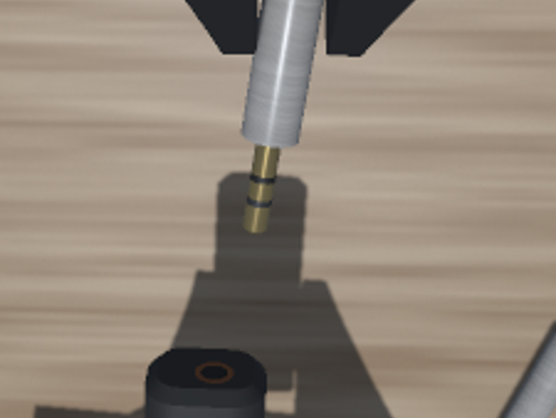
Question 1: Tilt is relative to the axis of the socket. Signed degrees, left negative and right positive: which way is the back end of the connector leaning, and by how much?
+6°

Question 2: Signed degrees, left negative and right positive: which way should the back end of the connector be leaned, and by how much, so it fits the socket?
-6°

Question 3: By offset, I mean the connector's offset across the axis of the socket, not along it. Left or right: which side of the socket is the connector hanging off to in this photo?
right

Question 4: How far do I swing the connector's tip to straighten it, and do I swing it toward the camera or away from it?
2°, toward the camera

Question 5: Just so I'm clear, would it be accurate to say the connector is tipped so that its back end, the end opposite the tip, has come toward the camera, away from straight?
Yes
